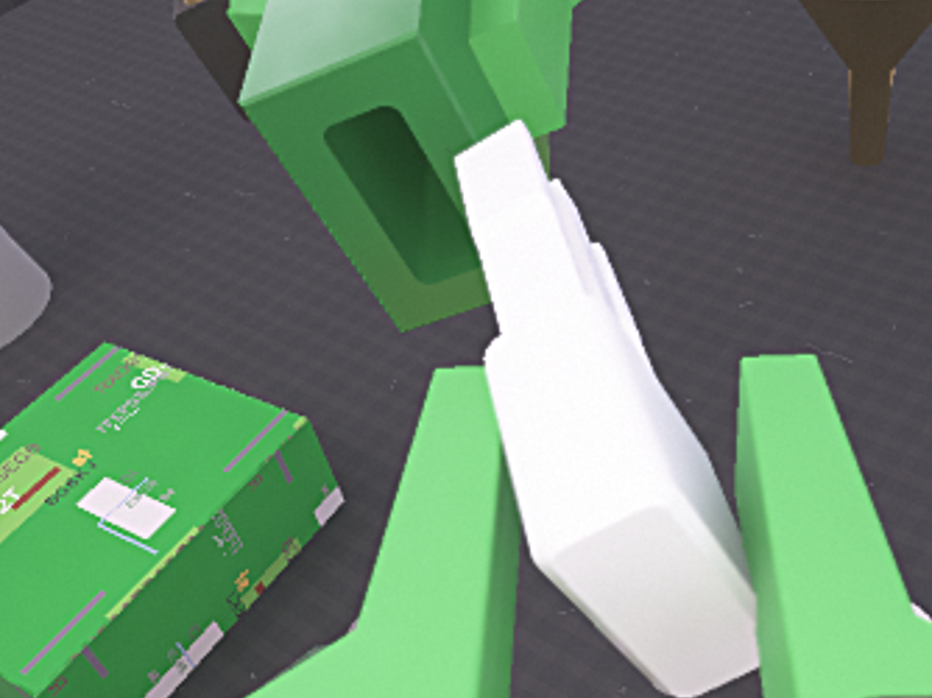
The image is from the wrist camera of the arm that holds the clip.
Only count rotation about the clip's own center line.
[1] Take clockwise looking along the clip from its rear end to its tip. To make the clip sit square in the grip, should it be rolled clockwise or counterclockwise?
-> Clockwise
